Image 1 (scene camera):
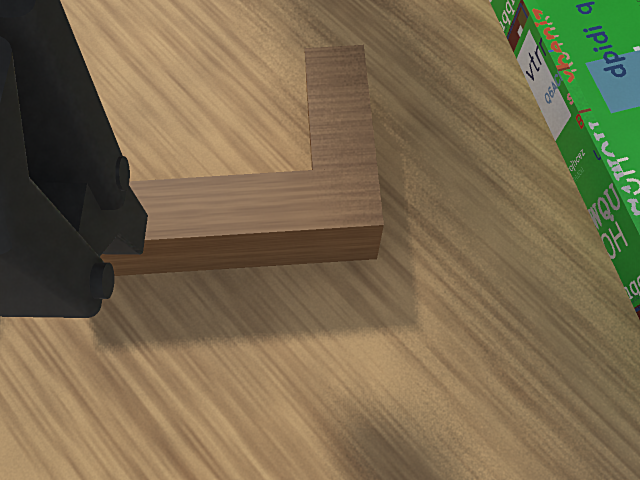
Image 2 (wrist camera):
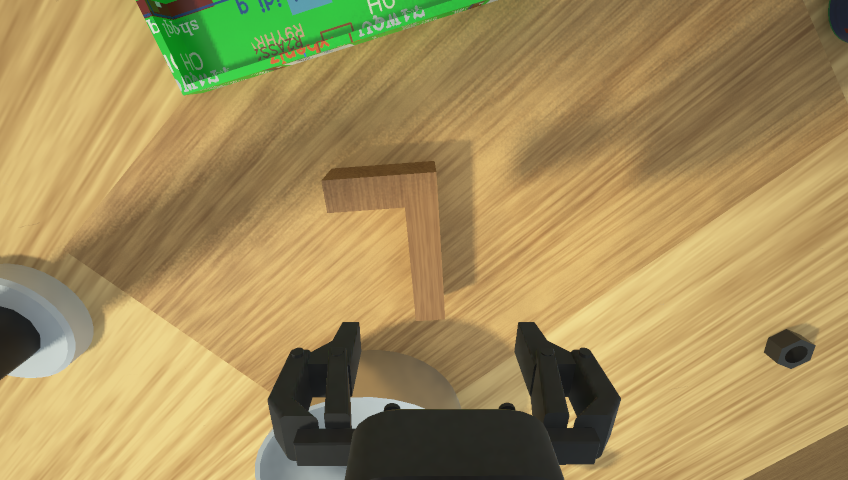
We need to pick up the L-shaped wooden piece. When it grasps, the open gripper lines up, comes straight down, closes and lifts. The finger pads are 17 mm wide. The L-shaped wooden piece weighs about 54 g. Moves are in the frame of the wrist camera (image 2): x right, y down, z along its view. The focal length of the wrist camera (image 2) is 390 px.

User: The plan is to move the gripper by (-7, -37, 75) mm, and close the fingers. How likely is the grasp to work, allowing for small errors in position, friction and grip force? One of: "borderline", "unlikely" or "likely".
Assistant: borderline

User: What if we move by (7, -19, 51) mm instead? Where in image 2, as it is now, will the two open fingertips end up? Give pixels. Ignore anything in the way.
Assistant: (387, 282) and (508, 283)

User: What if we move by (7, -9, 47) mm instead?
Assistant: (385, 300) and (508, 300)

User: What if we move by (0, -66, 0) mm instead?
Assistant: (360, 189) and (516, 190)
